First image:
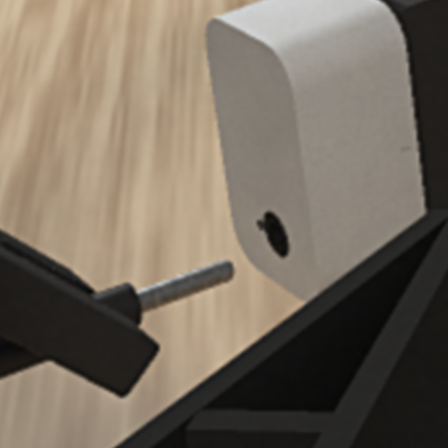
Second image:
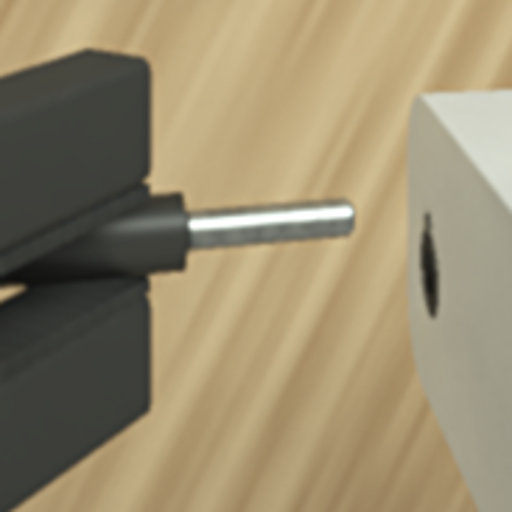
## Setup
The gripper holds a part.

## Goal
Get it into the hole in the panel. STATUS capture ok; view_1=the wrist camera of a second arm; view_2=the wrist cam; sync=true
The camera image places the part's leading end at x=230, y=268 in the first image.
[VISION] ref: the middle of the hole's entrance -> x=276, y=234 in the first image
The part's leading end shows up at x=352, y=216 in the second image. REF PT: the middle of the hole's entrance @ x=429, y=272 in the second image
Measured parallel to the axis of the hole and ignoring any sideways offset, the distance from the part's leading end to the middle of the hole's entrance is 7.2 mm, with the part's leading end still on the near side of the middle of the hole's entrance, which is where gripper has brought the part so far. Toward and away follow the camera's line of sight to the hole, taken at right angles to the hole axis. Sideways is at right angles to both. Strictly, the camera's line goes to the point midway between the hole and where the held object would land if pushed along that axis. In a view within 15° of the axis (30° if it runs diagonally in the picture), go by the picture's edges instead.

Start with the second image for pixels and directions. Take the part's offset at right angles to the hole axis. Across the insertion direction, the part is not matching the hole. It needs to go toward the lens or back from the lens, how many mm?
Toward the lens, 3.1 mm.

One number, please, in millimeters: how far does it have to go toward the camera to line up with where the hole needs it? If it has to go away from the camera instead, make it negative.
+3.1 mm

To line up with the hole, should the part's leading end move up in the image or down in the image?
Down

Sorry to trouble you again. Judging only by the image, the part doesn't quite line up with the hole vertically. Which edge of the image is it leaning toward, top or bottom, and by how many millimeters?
Top, 5.8 mm

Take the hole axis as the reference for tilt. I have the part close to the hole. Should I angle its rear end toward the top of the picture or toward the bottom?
Top

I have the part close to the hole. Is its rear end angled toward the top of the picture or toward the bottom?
Bottom

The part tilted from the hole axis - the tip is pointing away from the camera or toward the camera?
Away
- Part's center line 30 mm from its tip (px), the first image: x=61, y=330
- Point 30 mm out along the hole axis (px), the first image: x=113, y=311
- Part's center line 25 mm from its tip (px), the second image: x=113, y=237
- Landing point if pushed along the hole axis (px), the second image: x=418, y=212
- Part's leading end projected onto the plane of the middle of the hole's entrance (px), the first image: x=267, y=251
